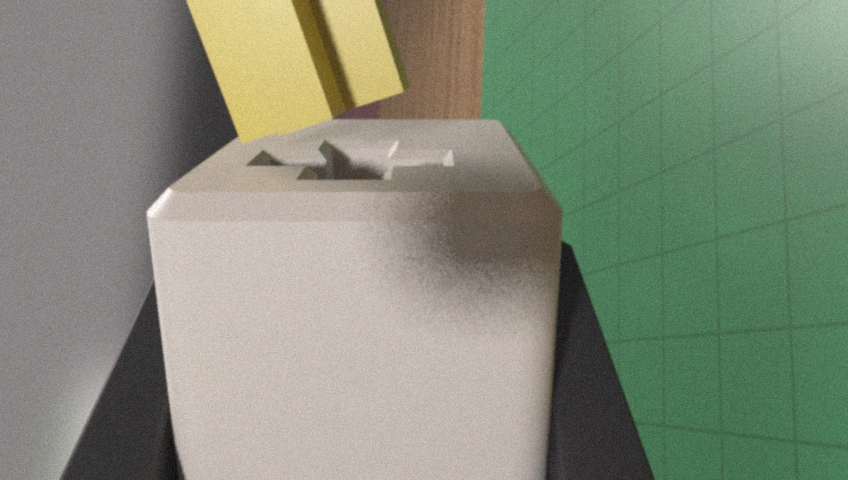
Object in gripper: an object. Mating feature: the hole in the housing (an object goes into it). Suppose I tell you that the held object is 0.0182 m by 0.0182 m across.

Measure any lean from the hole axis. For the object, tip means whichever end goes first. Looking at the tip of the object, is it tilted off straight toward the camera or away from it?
Toward
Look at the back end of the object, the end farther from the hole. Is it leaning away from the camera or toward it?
Away
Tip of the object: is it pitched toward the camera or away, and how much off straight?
Toward, 5°
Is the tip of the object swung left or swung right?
It's swung right.
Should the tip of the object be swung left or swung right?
It should be swung left.
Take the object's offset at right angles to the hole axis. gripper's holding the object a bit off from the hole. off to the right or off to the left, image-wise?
to the left
